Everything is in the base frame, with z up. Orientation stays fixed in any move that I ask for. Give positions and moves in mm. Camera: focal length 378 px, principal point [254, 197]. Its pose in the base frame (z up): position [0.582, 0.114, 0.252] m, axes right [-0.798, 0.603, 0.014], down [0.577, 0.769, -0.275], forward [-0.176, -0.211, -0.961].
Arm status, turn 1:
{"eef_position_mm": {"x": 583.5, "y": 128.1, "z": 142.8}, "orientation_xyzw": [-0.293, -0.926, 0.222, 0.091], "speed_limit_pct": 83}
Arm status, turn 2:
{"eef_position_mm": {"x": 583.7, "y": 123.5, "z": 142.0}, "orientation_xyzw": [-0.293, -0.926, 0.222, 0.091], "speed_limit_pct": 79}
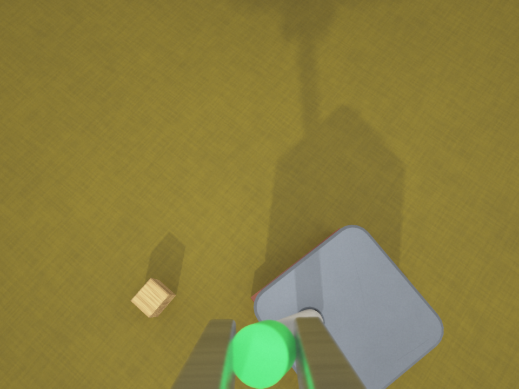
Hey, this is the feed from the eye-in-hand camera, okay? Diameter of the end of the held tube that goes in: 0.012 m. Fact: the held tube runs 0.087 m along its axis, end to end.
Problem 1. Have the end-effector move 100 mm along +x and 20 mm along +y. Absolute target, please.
{"x": 683.7, "y": 143.5, "z": 142.0}
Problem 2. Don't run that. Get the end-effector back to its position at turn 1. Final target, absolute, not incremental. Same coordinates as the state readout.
{"x": 583.5, "y": 128.1, "z": 142.8}
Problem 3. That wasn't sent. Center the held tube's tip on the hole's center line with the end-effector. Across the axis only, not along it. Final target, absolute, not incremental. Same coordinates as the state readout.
{"x": 583.7, "y": 123.6, "z": 142.0}
